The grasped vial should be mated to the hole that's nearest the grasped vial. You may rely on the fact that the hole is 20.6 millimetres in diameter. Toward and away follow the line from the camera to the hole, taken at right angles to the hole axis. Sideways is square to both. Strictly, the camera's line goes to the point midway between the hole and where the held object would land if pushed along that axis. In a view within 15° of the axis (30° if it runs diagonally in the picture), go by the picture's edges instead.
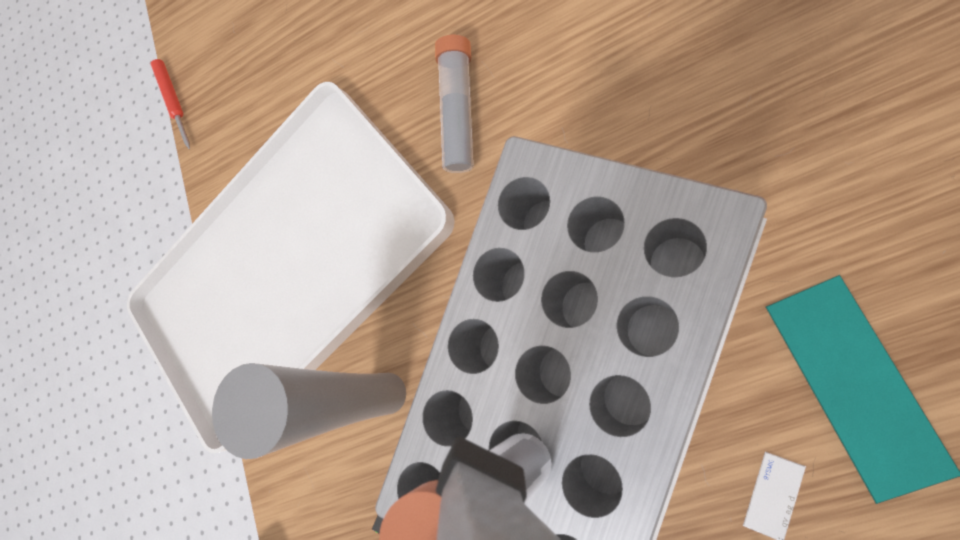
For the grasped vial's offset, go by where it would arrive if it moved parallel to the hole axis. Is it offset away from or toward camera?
Toward
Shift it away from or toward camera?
Away
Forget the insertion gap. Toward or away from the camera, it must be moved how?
Away from the camera
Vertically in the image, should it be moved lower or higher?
Higher
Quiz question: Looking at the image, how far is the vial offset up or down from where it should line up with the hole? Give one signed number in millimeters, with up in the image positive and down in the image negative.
-5 mm
